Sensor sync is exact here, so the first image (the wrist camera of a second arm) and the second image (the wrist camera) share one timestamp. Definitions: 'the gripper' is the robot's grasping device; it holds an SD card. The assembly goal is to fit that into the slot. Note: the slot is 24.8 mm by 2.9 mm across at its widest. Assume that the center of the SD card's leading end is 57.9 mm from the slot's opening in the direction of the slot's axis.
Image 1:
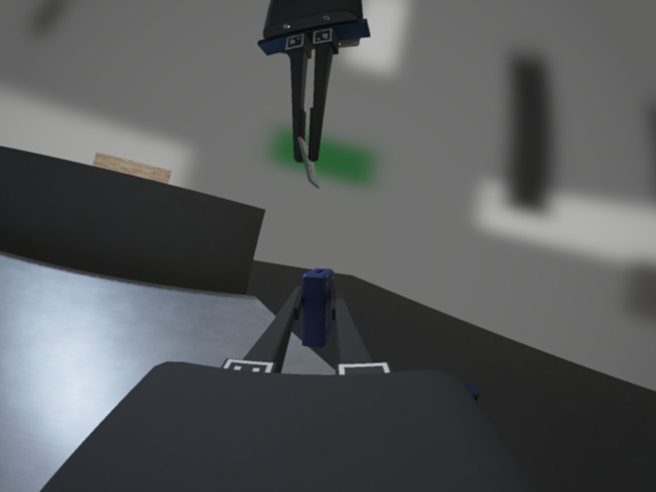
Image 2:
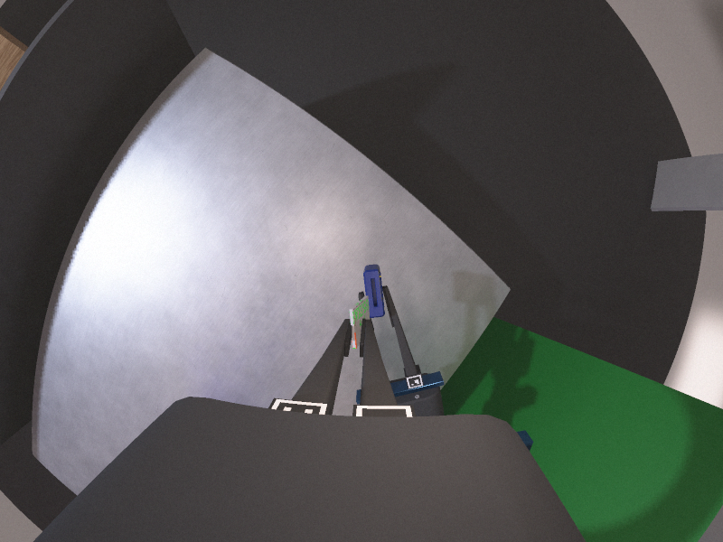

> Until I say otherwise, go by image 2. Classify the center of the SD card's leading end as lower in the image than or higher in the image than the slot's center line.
lower
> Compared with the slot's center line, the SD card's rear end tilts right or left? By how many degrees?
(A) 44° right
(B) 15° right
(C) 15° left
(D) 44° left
C
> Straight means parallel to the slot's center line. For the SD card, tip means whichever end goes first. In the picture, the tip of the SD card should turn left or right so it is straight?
left
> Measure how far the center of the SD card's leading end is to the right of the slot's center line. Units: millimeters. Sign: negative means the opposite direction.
-5
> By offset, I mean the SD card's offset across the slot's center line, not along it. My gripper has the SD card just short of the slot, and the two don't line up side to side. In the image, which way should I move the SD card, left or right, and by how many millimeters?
Right, 5 mm
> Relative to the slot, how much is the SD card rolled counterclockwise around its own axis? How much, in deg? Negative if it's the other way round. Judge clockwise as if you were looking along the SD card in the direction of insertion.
-3
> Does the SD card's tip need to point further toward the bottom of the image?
Yes
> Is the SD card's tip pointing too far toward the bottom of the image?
No
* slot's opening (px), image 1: (320, 270)
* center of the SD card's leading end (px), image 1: (314, 184)
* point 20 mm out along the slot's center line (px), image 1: (320, 241)
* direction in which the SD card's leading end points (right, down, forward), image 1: [0.24, 0.97, -0.02]
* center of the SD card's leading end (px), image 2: (368, 313)
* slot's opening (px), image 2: (374, 292)
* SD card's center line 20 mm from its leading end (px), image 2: (359, 322)
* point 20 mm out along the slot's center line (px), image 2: (374, 297)
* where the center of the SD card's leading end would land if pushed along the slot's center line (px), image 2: (369, 295)
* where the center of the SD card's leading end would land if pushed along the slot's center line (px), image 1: (312, 270)
